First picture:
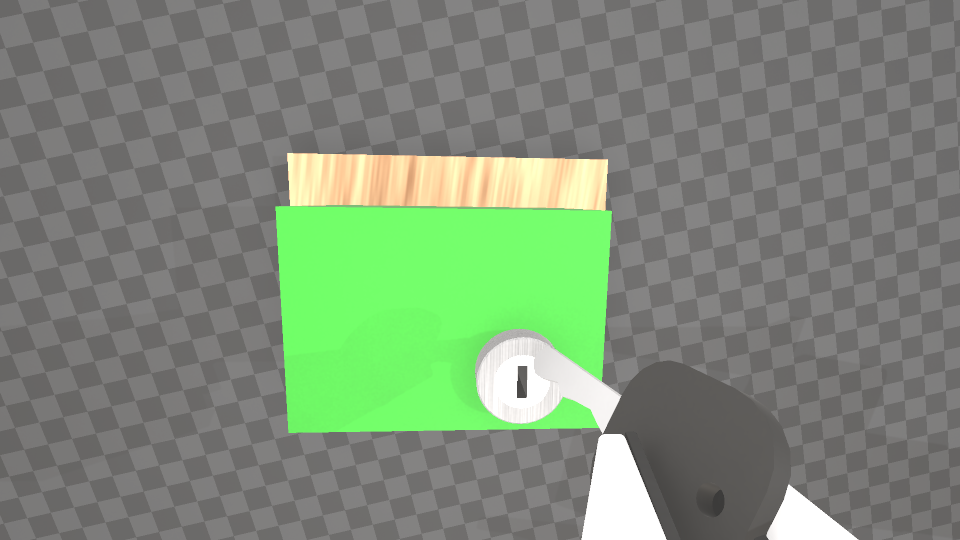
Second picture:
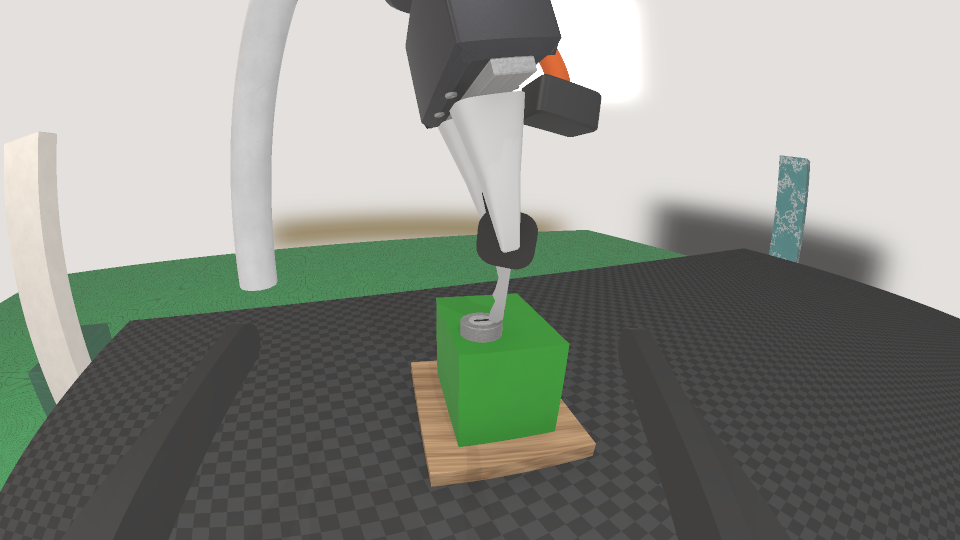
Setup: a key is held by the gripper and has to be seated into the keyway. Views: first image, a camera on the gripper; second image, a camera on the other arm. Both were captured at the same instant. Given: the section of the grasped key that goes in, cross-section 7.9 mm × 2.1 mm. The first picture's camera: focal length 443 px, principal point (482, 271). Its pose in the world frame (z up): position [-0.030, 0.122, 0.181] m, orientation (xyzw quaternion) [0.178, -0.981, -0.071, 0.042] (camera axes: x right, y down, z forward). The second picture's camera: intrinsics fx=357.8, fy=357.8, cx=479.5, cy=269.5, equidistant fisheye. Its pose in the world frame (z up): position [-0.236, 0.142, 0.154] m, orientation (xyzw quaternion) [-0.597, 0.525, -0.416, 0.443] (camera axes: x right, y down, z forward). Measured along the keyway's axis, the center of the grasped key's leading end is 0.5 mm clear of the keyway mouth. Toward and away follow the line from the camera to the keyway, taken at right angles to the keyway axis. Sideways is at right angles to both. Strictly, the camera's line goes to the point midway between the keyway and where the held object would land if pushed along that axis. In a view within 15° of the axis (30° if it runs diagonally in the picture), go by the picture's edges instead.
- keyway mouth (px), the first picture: (522, 381)
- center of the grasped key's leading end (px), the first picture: (539, 357)
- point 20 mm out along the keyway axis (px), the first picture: (536, 421)
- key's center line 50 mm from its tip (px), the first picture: (686, 477)
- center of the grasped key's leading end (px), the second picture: (495, 321)
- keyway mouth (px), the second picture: (481, 320)
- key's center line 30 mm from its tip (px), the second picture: (502, 271)
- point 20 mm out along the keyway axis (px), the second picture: (482, 284)
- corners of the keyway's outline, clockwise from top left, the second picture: (473, 319), (488, 318), (489, 320), (474, 321)
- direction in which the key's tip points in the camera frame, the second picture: [-0.09, 0.88, 0.47]
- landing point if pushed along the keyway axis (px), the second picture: (495, 322)
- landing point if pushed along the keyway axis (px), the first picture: (538, 357)

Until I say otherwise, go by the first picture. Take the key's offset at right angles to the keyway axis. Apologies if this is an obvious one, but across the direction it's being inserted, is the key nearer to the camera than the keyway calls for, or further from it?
nearer

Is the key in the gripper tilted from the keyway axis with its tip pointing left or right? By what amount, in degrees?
left, 12°

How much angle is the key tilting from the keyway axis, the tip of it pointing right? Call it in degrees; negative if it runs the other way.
-12

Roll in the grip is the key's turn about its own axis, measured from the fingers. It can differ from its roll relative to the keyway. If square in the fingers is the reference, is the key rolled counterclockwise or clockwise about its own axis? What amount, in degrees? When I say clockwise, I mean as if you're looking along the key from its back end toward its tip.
clockwise, 26°

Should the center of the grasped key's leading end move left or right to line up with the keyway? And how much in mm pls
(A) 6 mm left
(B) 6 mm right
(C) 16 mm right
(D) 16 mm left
A

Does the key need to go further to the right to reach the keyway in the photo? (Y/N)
N

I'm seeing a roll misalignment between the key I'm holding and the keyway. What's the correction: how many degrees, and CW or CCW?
27° CCW
